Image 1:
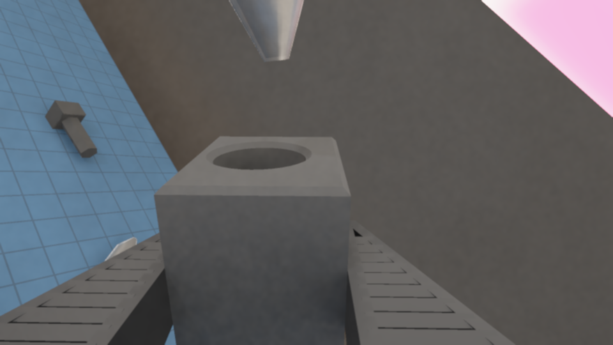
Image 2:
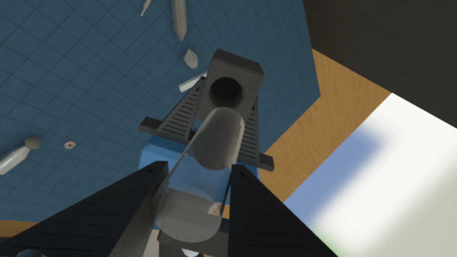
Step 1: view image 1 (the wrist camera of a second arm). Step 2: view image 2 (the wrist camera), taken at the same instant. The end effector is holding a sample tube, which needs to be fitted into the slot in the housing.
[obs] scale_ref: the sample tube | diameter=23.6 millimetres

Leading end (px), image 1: (276, 60)
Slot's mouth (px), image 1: (259, 153)
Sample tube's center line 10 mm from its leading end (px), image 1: (270, 14)
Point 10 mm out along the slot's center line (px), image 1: (258, 117)
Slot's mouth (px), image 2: (225, 94)
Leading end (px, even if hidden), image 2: (230, 114)
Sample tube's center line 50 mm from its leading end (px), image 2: (215, 147)
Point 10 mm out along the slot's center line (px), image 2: (225, 98)
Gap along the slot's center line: 24.5 mm
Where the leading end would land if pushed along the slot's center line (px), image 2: (230, 103)
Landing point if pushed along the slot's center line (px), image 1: (278, 158)
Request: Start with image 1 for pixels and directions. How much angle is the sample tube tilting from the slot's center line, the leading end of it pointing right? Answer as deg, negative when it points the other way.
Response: +7
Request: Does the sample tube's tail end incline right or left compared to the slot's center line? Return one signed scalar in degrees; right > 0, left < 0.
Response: -7
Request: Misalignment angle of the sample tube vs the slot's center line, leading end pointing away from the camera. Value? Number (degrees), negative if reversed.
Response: +1
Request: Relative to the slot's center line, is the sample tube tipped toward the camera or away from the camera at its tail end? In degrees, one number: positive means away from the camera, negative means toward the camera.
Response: -1
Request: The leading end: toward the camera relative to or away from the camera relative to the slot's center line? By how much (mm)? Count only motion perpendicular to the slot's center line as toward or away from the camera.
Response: Toward, 5.8 mm
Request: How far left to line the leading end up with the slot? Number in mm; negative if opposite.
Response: +5.0
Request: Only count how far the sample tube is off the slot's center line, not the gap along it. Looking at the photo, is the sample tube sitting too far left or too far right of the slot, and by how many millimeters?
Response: Too far right, 5.0 mm
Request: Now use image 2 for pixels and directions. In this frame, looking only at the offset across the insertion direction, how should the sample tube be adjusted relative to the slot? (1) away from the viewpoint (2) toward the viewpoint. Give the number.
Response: 2
